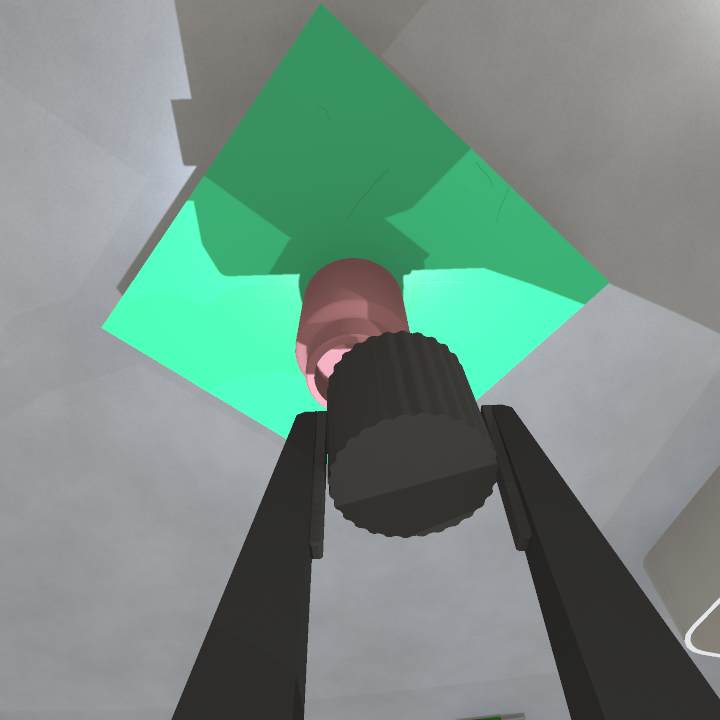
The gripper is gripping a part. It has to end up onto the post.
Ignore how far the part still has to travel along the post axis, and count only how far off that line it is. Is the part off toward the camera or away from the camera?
toward the camera
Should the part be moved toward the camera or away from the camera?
away from the camera
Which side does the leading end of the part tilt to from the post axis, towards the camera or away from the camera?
Towards
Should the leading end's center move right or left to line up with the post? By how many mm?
Left, 9.7 mm
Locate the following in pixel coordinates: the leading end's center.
(396, 390)
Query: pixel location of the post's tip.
(354, 377)
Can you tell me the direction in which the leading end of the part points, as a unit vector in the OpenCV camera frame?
[-0.07, -0.53, 0.85]
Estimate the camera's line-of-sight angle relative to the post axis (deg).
33 deg
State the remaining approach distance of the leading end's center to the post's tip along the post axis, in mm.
19.0 mm
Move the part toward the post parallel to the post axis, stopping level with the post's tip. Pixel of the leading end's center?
(390, 347)
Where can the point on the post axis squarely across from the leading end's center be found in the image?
(355, 423)
